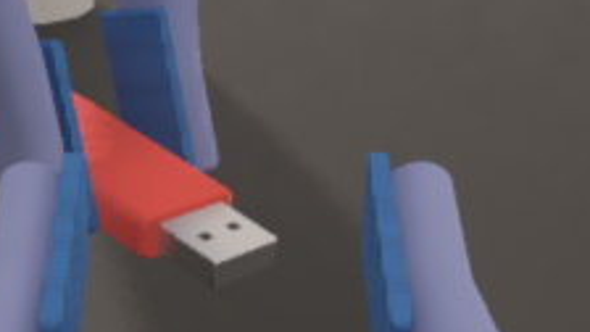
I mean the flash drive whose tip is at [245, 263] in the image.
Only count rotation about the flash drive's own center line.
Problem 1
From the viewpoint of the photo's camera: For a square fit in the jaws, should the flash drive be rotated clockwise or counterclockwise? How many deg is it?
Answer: 0 degrees
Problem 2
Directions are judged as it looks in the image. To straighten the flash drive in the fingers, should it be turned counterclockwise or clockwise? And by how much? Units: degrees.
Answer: 0 degrees
